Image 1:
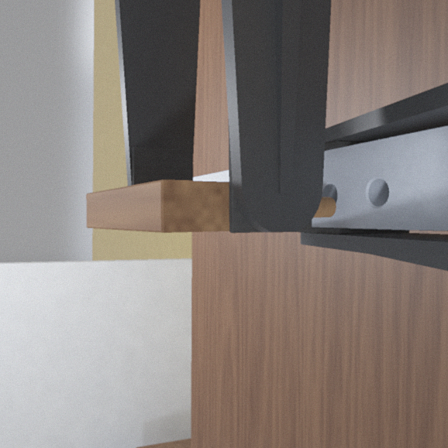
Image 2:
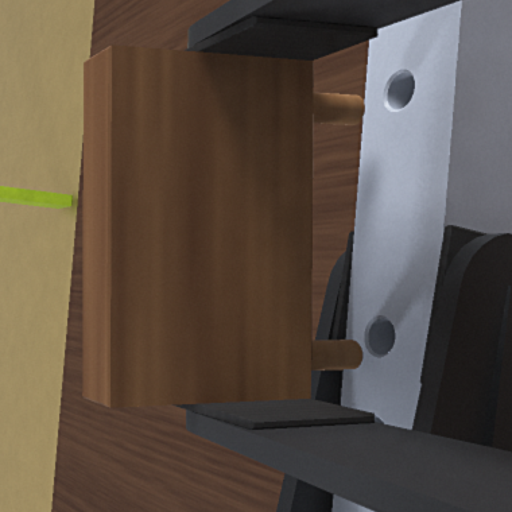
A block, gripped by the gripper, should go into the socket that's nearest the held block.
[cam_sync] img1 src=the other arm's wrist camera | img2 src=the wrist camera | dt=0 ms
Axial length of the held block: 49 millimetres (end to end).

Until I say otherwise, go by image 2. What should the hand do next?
Tilt the block's rear end 4.7° up in the image, pivoting on its leading end. Shift the block 4 mm up in the image and 2 mm toward the camera. Then slide it straight in.

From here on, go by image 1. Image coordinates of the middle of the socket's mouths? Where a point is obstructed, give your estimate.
(282, 199)

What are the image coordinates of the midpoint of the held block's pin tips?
(277, 208)

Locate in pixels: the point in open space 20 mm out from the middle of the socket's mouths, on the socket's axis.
(222, 198)

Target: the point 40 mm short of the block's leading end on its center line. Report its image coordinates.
(150, 208)

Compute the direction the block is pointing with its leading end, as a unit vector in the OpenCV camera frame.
[0.90, -0.01, 0.44]

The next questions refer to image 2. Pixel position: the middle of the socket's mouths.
(389, 213)

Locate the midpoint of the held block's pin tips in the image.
(356, 232)

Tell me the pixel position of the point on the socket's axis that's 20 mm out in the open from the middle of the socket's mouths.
(289, 201)

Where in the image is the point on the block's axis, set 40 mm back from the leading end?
(148, 229)

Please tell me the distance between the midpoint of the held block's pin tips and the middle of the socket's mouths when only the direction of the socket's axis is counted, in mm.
4 mm

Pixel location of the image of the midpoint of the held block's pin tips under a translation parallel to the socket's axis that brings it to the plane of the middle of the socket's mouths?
(374, 234)

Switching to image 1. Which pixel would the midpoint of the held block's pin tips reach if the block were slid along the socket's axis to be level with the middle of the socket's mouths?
(289, 208)
